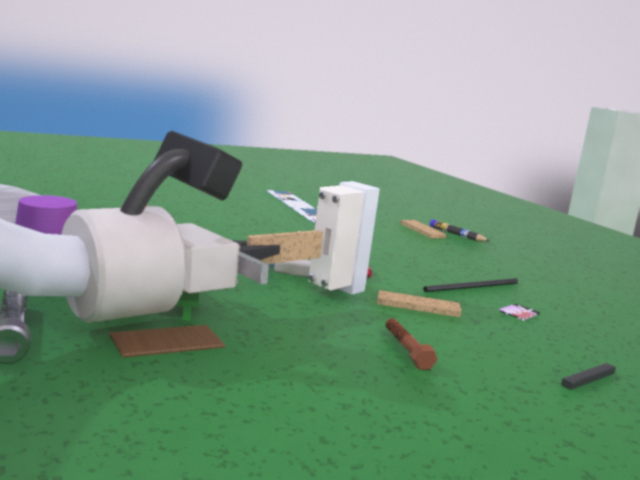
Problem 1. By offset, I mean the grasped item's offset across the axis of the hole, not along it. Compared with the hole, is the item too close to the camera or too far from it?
Too close

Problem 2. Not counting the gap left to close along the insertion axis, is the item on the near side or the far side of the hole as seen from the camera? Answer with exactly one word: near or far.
near

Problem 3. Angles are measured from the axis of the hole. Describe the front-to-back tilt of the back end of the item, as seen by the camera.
Leaning away from the camera

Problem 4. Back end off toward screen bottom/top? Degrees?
Toward screen top, 3°

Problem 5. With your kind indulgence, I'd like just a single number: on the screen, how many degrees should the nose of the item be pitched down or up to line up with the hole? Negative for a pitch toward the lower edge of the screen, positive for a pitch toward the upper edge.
+3°

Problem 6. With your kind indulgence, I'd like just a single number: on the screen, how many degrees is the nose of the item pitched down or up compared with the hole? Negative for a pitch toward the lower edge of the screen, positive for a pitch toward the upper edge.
-3°
